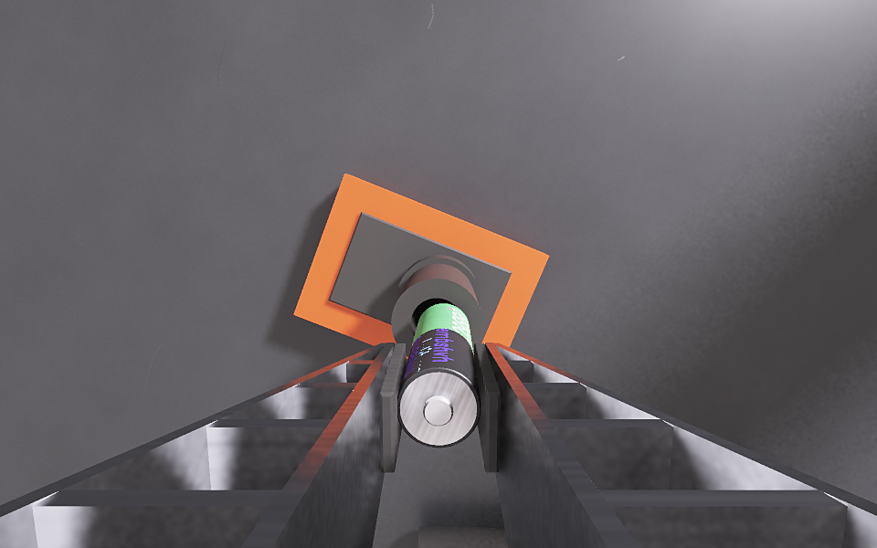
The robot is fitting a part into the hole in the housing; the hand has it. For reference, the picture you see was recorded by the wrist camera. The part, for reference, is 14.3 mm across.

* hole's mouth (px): (436,323)
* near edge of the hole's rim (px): (437,298)
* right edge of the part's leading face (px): (469,329)
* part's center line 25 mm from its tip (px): (441,358)
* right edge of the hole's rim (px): (462,324)
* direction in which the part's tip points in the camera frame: [0.02, -0.14, 0.99]
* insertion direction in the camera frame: [0.01, -0.14, 0.99]
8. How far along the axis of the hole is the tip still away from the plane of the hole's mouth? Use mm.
Can't tell exactly when looking along the axis: about 0 to 14 mm. A side view would help.
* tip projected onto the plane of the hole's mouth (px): (443,325)
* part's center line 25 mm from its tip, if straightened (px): (443,358)
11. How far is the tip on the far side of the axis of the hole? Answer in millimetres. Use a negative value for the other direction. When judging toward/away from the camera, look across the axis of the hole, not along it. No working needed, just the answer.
+0.4
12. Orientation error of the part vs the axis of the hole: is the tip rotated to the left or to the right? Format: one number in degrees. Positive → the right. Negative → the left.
+1
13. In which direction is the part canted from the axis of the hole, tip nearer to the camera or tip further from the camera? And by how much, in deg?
0°
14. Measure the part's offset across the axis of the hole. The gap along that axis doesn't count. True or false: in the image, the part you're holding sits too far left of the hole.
False
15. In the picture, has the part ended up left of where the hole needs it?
No
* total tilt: 1°
